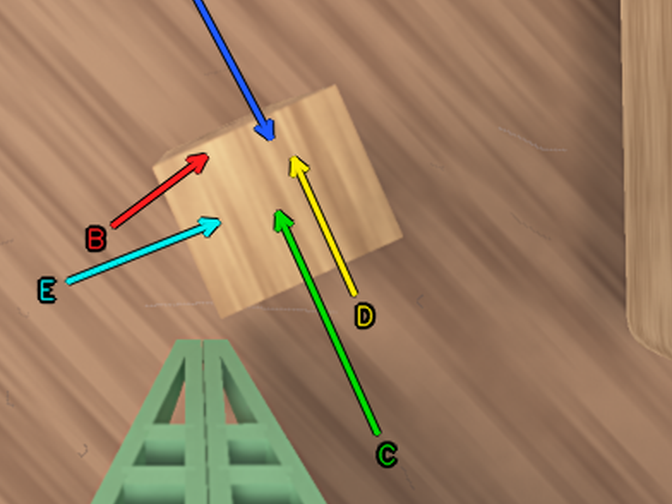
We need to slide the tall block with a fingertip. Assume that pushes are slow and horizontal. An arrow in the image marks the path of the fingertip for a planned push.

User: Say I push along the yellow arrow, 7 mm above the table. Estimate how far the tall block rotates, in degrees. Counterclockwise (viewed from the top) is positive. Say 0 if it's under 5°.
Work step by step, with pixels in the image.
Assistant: The push goes from [354, 293] to [294, 159].
In the image, it goes mostly up.
The center of mass is at [253, 182]. Projected to the push's height, it's at [241, 173].
The push's line passes right of the center of mass.
Pushing up, right of the center of mass, turns it counterclockwise.
Answer: 21
